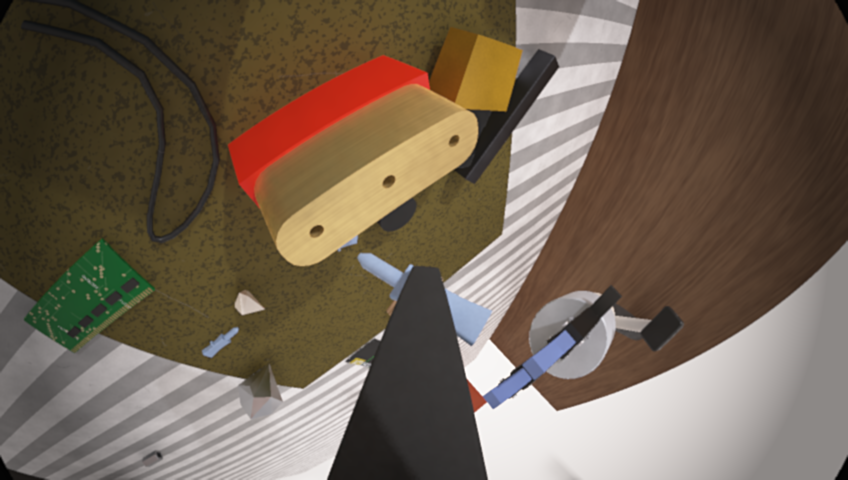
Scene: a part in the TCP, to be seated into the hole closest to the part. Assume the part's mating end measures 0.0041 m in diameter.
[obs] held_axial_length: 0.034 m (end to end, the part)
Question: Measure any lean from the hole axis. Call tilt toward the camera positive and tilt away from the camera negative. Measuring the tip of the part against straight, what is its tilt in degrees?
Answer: +8°

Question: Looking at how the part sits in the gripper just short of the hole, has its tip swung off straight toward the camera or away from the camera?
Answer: Its tip has swung 8° toward the camera.

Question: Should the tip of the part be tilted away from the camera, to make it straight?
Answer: Yes

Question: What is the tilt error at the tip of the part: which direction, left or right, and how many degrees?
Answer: Left, 20°

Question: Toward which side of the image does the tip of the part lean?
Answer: Left

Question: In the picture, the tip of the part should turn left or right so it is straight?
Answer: right

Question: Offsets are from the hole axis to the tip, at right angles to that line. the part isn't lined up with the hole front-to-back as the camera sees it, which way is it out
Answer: forward, toward the camera

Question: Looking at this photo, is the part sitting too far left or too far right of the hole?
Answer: It's sitting too far right.

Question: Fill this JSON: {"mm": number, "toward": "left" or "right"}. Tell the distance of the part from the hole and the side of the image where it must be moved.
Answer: {"mm": 5.8, "toward": "left"}

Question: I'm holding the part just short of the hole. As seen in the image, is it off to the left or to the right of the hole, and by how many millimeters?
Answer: To the right, 5.8 mm
